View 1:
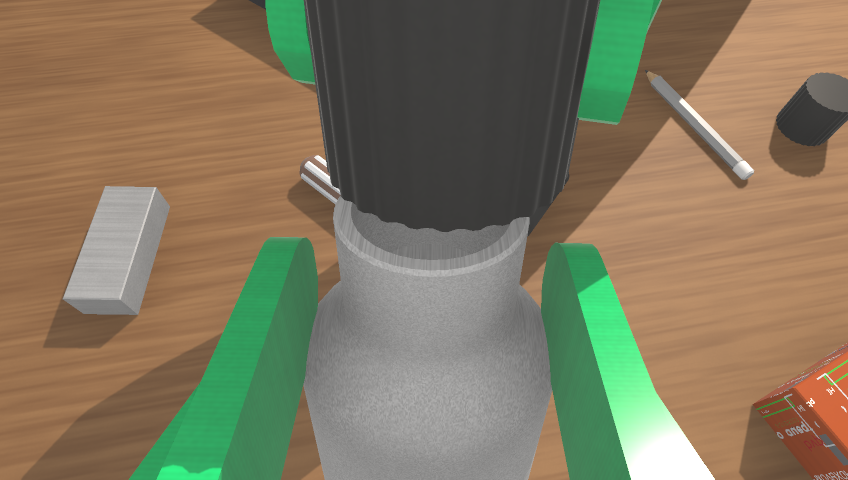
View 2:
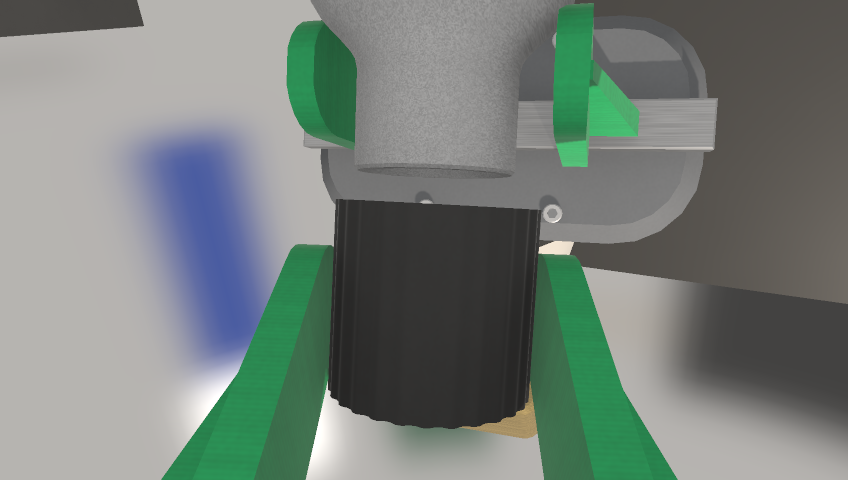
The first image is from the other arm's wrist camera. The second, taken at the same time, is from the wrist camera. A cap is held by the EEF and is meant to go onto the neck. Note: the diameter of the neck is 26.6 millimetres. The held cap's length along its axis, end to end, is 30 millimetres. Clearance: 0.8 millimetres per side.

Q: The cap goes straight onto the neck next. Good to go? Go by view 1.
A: No. Move the cap 1.9 mm left and 4.1 mm to the near side. Then guide it straight on.
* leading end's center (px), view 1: (447, 158)
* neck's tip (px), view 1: (431, 207)
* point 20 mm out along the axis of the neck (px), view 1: (434, 61)
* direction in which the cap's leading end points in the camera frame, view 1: [0.00, 0.78, 0.63]
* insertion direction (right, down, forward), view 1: [-0.01, 0.77, 0.63]
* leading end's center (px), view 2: (438, 204)
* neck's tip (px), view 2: (434, 173)
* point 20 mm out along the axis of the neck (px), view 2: (429, 292)
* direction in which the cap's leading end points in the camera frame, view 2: [0.05, -1.00, -0.07]
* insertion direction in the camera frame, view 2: [0.04, -1.00, -0.07]
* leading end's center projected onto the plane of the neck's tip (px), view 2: (439, 172)
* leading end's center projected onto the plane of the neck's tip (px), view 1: (445, 190)
